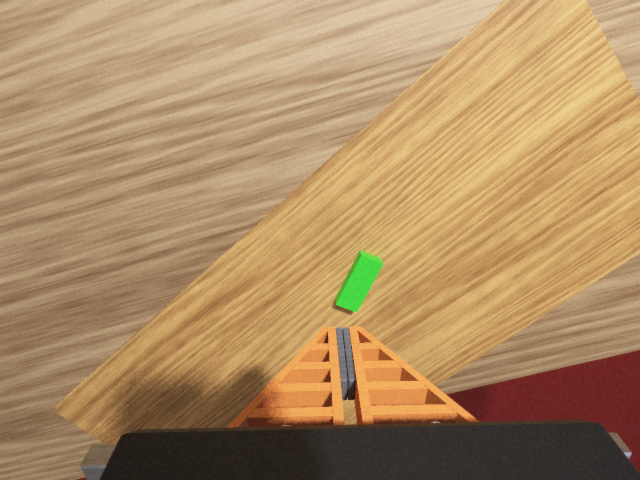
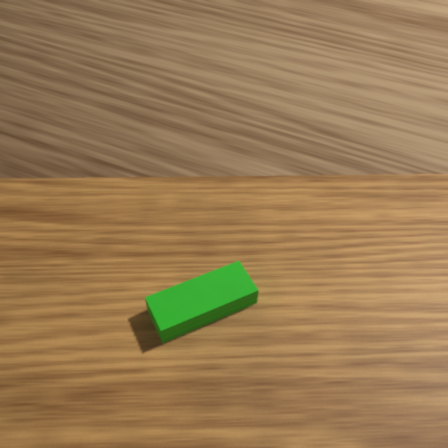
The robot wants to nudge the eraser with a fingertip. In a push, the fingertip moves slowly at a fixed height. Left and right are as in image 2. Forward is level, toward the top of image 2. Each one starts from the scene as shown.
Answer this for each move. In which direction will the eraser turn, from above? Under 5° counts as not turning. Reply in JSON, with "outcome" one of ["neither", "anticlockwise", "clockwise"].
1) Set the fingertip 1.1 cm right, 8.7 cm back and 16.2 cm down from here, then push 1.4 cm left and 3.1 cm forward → {"outcome": "anticlockwise"}
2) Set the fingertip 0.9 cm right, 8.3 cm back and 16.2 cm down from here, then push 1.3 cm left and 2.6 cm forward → {"outcome": "anticlockwise"}
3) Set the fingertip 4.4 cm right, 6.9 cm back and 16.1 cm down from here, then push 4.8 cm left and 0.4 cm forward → {"outcome": "anticlockwise"}
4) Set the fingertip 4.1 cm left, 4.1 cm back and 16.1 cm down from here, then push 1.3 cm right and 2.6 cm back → {"outcome": "anticlockwise"}
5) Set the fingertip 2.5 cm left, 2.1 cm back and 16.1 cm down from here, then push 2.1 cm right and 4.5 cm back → {"outcome": "clockwise"}
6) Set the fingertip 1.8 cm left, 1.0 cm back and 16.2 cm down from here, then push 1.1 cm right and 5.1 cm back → {"outcome": "clockwise"}
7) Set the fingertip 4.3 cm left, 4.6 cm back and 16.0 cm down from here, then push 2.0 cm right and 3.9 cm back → {"outcome": "anticlockwise"}
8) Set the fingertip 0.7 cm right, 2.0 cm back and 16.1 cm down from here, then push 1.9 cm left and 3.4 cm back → {"outcome": "clockwise"}
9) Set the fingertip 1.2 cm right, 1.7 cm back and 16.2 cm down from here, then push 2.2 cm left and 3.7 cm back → {"outcome": "clockwise"}
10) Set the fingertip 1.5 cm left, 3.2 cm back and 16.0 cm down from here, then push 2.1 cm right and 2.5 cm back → {"outcome": "clockwise"}
